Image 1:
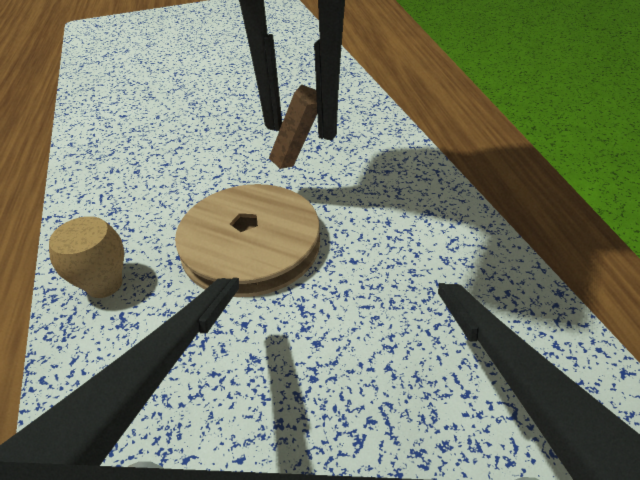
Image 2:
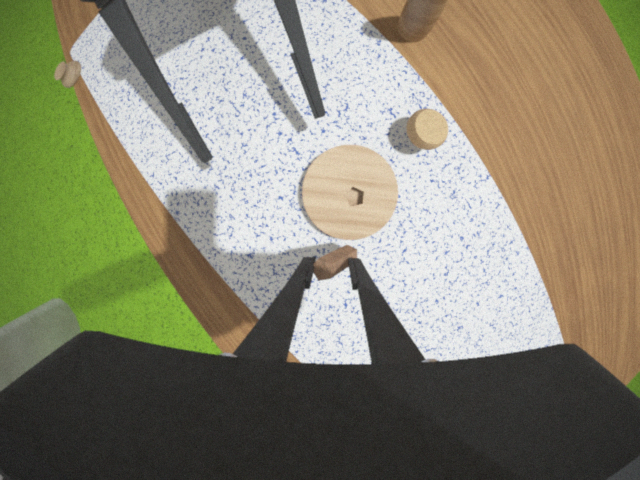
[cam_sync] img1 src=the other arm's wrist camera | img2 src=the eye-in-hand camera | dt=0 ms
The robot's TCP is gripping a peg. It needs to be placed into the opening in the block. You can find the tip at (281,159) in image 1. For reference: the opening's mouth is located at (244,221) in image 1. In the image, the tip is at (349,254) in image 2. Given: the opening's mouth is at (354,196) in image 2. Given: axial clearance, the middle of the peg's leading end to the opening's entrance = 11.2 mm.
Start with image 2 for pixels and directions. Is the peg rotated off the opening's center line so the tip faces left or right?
Right
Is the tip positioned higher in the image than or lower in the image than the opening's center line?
Lower
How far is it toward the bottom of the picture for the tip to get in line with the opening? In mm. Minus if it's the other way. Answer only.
-36.9
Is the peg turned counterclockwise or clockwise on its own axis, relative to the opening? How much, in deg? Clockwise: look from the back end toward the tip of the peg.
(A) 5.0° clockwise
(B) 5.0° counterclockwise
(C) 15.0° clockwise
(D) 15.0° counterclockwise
B
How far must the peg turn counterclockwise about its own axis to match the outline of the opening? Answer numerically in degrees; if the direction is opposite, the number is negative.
-5.0
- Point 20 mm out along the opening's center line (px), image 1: (237,187)
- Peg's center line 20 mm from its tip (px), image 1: (294,129)
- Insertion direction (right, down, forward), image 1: [0.04, 0.71, 0.70]
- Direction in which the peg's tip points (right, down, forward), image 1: [-0.34, 0.54, 0.77]
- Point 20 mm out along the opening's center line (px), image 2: (357,198)
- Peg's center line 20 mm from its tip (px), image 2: (337,261)
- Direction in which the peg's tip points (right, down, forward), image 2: [0.46, -0.17, 0.87]
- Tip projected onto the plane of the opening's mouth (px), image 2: (348,249)
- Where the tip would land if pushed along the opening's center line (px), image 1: (283,178)
